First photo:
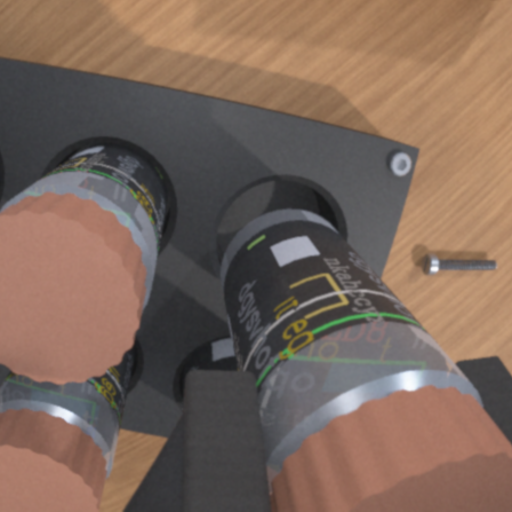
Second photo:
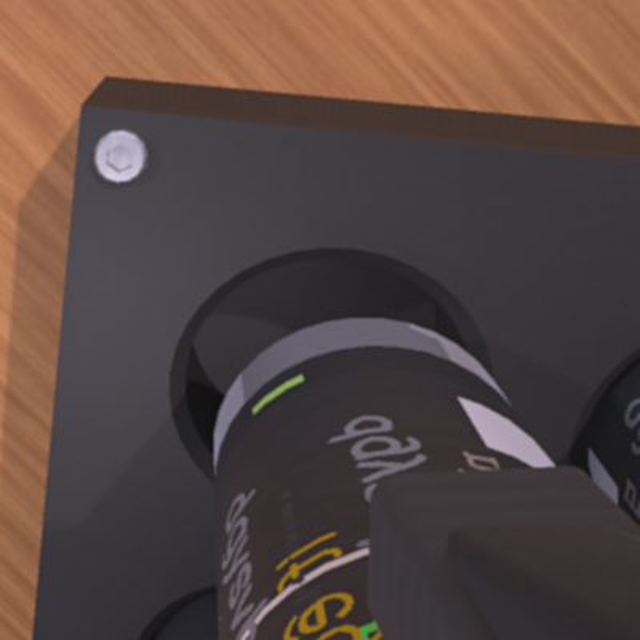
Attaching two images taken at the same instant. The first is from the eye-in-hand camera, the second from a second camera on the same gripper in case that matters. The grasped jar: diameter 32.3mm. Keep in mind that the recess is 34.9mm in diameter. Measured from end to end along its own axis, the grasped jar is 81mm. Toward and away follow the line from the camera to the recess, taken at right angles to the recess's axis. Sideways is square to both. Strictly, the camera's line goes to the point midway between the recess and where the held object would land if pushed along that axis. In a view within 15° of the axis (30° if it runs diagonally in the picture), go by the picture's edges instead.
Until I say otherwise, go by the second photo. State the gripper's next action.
Move the grasped jar 2.2 mm left and 1.5 mm closer to the camera. Then push it straight in.
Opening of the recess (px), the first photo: (280, 244)
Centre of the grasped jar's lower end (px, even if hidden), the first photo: (283, 267)
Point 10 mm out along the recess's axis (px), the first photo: (287, 258)
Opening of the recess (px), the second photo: (324, 394)
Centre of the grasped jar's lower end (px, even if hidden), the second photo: (355, 442)
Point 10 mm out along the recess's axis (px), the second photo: (333, 432)
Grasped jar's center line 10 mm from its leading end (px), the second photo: (370, 486)
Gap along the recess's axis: 10.6 mm
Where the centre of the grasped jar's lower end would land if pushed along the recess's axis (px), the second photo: (345, 401)
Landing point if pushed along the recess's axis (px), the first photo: (276, 253)
